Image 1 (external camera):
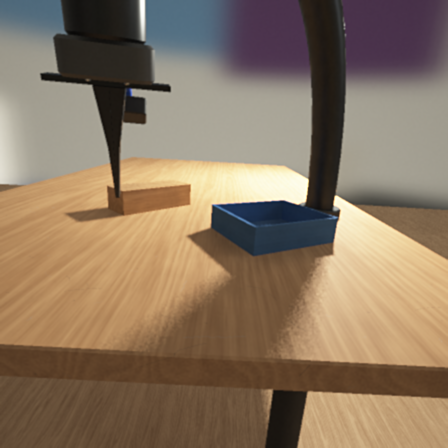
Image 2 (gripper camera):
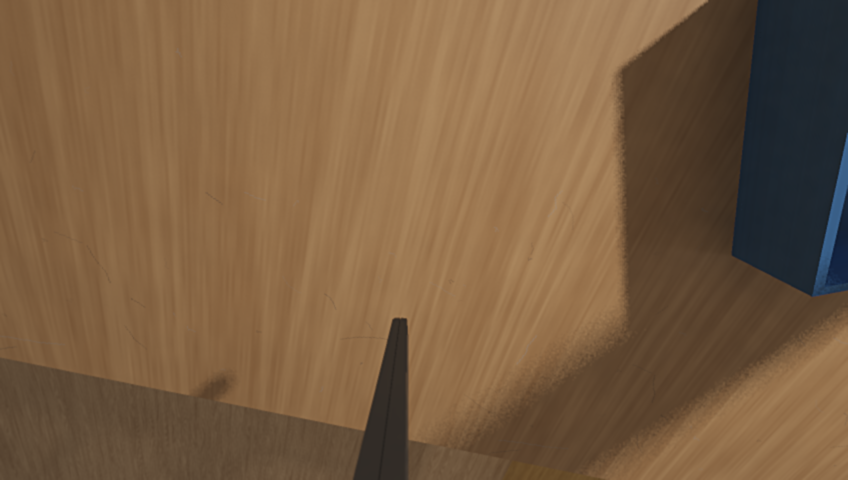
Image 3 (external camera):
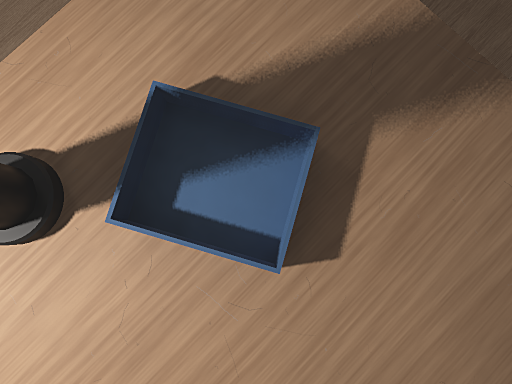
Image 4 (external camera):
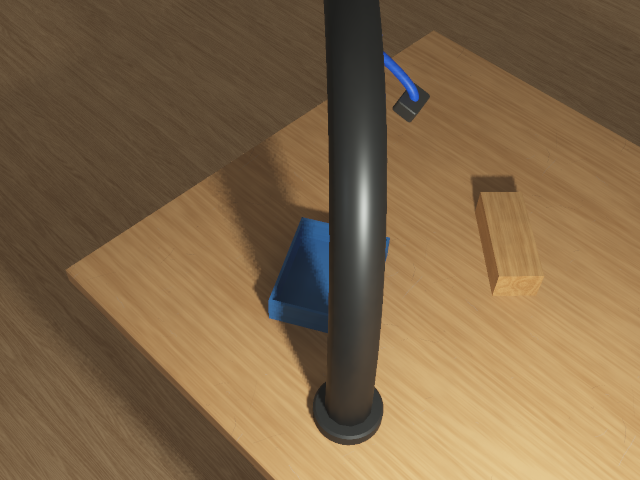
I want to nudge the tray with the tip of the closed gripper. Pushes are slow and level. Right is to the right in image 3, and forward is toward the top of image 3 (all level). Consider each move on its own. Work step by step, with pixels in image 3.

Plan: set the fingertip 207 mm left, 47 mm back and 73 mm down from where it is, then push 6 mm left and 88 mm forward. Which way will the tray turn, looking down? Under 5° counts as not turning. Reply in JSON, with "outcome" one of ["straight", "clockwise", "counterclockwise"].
Center of mass: [217, 178]
Path: [250, 286] to [244, 194]
Looking along the push, its line passes 24 mm right of the center of mass.
Pushing on the right turns it counterclockwise.
Answer: {"outcome": "counterclockwise"}

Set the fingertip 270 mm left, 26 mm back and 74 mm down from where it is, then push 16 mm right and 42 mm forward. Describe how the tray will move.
Center of mass: [217, 178]
Path: [185, 263] to [202, 219]
The line of the push goes through the center of mass.
That leaves almost no lever to turn it.
Answer: It slides along with almost no turn.

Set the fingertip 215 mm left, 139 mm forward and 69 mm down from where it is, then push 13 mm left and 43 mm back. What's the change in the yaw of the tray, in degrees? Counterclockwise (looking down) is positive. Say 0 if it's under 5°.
Center of mass: [217, 178]
Path: [242, 96] to [229, 138]
Looking along the push, its line passes 1 mm right of the center of mass.
That leaves almost no lever to turn it.
Answer: 0

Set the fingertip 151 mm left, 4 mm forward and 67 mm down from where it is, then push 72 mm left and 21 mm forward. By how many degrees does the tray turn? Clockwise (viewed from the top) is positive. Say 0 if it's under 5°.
Center of mass: [217, 178]
Path: [309, 232] to [234, 210]
Looking along the push, its line passes 25 mm left of the center of mass.
Pushing on the left turns it clockwise.
Answer: 12

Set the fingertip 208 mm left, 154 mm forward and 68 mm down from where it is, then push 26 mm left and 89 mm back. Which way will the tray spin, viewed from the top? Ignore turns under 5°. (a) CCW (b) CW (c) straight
Center of mass: [217, 178]
Path: [249, 81] to [222, 168]
Looking along the push, its line passes 2 mm left of the center of mass.
That leaves almost no lever to turn it.
Answer: c

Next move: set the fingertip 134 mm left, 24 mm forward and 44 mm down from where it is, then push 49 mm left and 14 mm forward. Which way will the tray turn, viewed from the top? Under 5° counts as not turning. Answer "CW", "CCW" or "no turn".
Center of mass: [217, 178]
Path: [332, 209] to [277, 193]
Looking along the push, its line passes 1 mm left of the center of mass.
That leaves almost no lever to turn it.
Answer: no turn

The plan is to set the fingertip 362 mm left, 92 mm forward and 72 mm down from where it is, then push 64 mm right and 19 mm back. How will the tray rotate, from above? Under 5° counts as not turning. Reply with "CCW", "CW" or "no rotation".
Center of mass: [217, 178]
Path: [95, 143] to [159, 161]
The line of the push goes through the center of mass.
That leaves almost no lever to turn it.
Answer: no rotation
